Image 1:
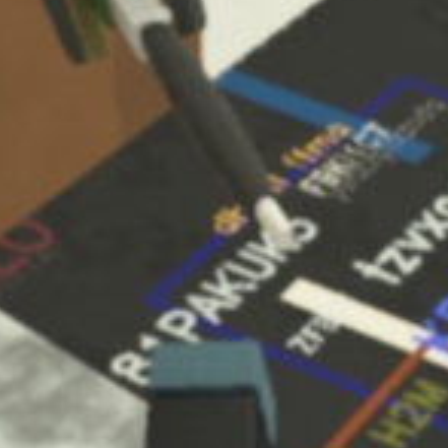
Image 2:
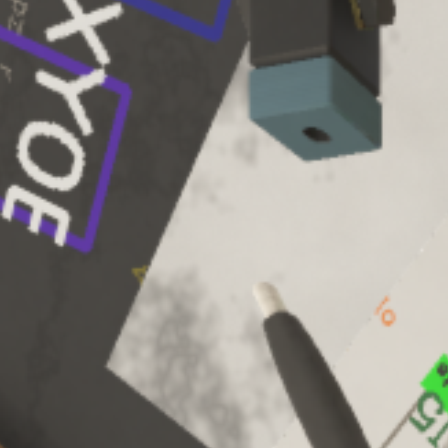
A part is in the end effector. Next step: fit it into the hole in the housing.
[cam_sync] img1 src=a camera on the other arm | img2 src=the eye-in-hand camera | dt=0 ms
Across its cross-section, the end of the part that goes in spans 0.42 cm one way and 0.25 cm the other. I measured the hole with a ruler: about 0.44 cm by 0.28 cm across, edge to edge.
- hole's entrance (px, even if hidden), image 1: (215, 375)
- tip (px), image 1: (284, 239)
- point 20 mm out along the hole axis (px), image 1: (221, 248)
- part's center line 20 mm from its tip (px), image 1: (217, 135)
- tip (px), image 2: (264, 289)
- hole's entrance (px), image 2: (317, 135)
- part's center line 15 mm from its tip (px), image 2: (307, 378)
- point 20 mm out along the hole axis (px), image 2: (318, 276)
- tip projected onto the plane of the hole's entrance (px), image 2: (263, 142)
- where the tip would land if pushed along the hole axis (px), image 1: (281, 371)
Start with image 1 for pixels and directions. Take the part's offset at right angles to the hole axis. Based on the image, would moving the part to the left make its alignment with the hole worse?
No
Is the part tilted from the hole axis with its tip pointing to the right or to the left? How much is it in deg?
27 degrees right
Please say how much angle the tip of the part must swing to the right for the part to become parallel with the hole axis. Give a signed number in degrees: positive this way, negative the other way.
-27
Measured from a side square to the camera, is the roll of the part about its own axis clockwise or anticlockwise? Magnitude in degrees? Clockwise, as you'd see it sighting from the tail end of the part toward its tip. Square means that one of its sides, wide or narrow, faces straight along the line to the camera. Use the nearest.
Hard to tell from this view: probably between 5 degrees clockwise and 31 degrees anticlockwise. I'd look again from closer, or from another side.
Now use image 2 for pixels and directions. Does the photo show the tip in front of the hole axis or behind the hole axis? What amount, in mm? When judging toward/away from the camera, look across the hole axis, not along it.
4 mm behind
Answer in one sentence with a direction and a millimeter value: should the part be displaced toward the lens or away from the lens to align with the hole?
It should be displaced 4 mm toward the lens.
